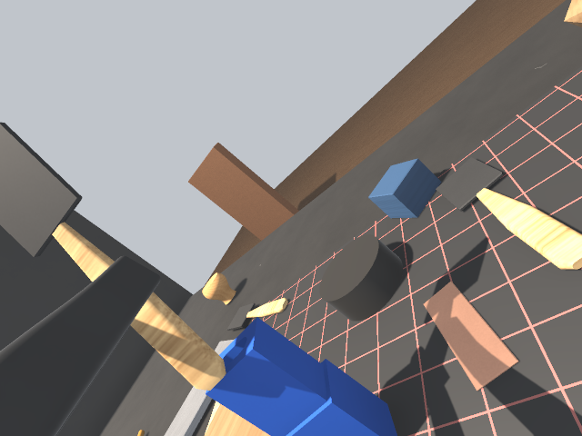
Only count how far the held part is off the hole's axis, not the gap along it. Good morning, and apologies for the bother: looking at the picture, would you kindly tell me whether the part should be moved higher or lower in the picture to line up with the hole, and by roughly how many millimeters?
Higher, by 10.5 mm

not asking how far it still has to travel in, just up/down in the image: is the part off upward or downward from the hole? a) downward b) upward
a

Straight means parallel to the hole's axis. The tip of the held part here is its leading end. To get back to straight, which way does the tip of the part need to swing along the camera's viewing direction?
Away from the camera

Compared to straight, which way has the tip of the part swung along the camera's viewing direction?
Toward the camera

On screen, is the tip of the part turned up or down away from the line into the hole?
down

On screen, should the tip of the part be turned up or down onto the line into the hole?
up

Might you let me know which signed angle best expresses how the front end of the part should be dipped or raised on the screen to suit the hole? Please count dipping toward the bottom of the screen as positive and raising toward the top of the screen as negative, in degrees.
-9°

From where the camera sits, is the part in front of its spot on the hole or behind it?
in front
